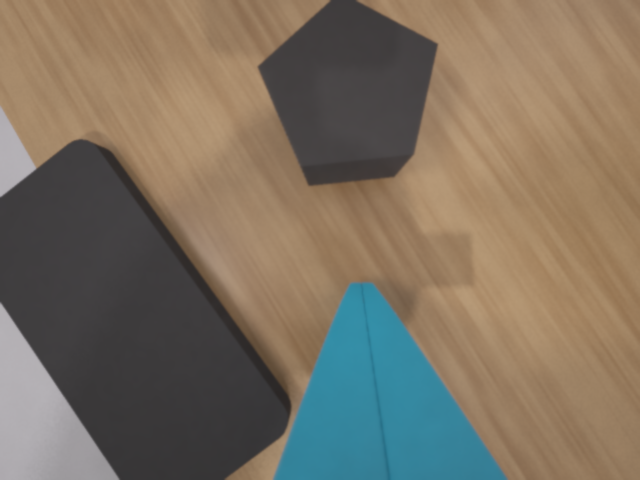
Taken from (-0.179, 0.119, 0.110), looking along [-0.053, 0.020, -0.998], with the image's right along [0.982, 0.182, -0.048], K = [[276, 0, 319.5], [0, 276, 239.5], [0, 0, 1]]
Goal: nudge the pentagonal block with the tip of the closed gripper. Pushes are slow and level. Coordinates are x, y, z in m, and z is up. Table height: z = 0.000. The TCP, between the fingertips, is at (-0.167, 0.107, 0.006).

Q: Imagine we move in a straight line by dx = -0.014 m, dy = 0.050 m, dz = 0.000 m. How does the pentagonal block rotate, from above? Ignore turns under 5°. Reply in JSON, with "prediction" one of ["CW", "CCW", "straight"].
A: {"prediction": "straight"}
